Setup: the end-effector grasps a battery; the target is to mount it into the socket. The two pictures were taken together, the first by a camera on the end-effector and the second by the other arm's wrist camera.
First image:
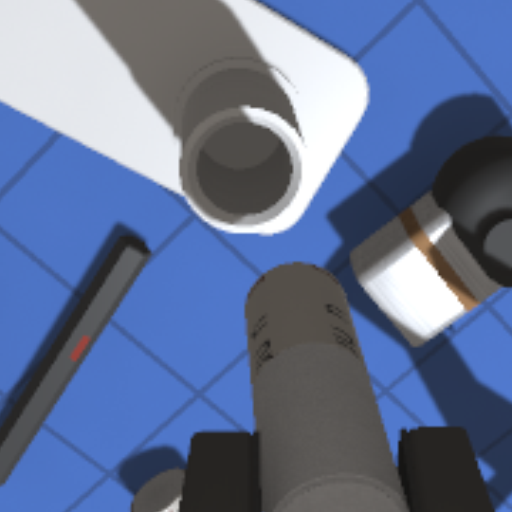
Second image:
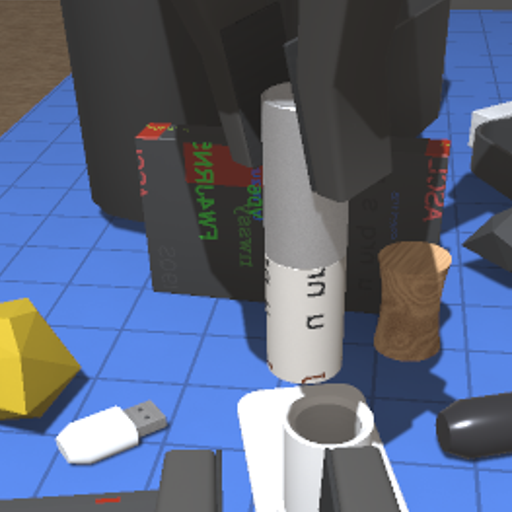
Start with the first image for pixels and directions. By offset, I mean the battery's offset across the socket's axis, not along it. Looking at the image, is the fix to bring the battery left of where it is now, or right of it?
The fix is to bring it left.
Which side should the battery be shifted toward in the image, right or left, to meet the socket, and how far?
Left, 5.4 mm
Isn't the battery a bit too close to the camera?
No
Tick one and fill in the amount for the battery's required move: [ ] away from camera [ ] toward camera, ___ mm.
Toward camera, 16.4 mm
